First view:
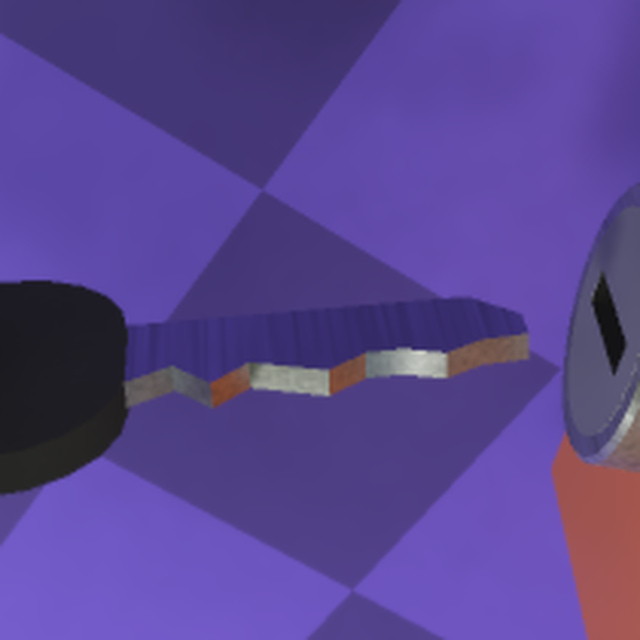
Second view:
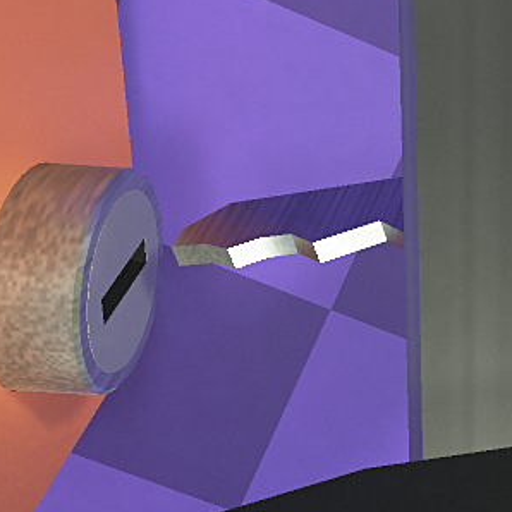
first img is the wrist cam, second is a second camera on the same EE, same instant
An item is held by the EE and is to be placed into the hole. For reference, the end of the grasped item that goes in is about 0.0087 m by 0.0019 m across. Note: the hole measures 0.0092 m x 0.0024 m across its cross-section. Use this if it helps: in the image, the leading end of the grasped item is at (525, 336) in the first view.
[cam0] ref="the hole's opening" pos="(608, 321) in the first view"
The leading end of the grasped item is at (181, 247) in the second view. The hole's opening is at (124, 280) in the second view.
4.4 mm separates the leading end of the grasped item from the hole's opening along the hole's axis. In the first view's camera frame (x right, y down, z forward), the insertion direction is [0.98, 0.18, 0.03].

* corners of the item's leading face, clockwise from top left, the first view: (521, 314), (529, 333), (528, 358), (521, 339)
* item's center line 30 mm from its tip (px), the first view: (64, 374)
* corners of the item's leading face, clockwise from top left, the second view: (183, 228), (191, 247), (179, 265), (171, 246)
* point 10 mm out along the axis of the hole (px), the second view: (248, 287)
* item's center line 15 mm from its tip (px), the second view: (356, 221)
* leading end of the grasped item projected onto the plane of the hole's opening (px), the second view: (126, 243)
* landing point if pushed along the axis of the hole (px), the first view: (592, 348)

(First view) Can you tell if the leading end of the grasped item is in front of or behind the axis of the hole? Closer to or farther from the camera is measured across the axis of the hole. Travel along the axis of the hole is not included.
behind

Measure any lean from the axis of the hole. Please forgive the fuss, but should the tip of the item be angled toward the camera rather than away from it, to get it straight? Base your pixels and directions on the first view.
No

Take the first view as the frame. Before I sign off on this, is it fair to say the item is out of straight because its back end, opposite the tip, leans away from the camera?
Yes

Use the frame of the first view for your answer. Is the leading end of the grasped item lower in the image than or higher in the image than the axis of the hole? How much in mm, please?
lower, 1.9 mm

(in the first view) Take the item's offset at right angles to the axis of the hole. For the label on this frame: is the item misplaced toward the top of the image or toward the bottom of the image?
Bottom

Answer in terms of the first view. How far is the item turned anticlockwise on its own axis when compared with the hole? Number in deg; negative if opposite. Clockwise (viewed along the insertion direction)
3.1

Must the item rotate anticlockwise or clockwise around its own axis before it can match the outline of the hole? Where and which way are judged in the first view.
clockwise

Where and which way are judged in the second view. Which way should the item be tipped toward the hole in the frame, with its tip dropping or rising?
rising

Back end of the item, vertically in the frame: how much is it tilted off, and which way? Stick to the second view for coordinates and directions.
10.8°, up

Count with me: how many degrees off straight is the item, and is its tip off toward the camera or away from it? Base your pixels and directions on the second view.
11.8 degrees, away from the camera.

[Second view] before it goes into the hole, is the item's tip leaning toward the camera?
no
